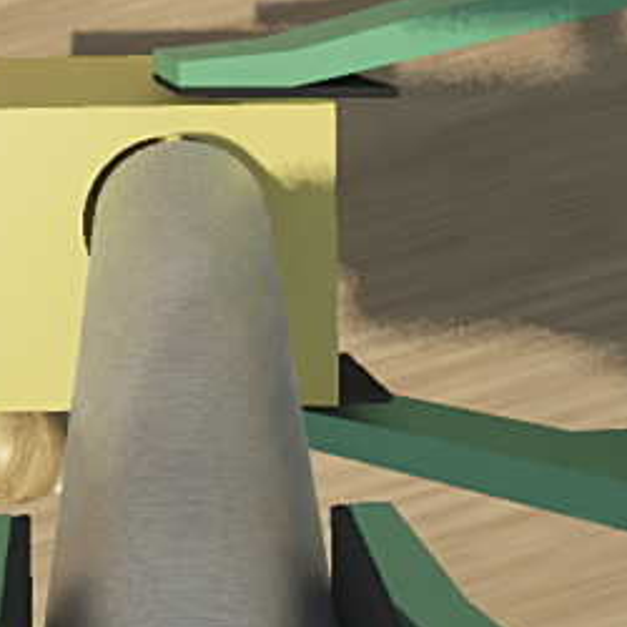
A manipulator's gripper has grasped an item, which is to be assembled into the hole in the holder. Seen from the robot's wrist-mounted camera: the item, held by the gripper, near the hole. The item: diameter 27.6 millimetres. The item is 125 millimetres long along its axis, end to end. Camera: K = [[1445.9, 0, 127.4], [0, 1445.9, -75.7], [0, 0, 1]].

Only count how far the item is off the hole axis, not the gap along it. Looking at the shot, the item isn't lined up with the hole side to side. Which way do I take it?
Left
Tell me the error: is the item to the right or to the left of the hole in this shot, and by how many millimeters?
To the right, 1.5 millimeters
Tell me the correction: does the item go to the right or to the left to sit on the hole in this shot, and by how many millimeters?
To the left, 1.5 millimeters
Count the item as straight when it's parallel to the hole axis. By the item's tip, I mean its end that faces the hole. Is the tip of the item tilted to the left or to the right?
The tip is tilted to the right.
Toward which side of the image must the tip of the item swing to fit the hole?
Left
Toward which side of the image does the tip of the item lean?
Right
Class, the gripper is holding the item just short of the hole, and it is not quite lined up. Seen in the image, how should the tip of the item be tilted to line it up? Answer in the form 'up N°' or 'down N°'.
down 12°
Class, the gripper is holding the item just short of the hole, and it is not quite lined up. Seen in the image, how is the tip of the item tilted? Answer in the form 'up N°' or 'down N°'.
up 12°
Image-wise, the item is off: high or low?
High
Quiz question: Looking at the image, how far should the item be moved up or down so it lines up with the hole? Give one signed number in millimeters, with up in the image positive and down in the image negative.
-1.8 mm
